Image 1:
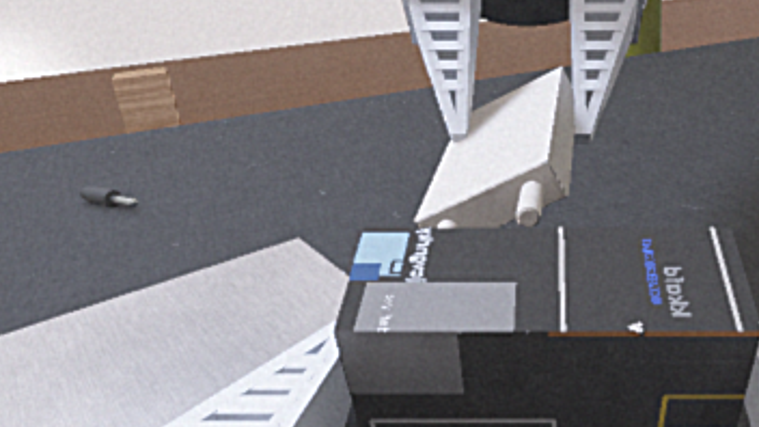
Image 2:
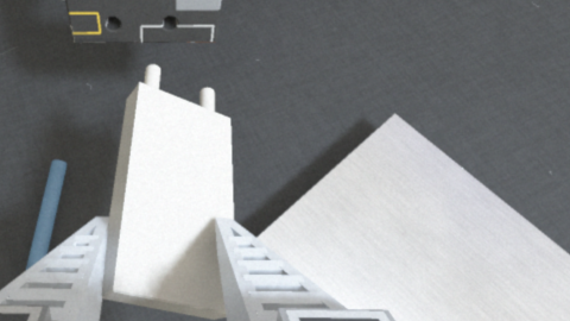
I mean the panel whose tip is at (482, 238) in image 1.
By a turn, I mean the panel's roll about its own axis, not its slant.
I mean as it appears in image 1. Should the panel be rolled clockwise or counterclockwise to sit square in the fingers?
clockwise
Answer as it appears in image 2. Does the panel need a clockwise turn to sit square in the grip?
no
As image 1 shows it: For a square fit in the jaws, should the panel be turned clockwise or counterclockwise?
clockwise
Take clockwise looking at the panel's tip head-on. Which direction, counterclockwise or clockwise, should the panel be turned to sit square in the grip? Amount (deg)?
28 deg clockwise
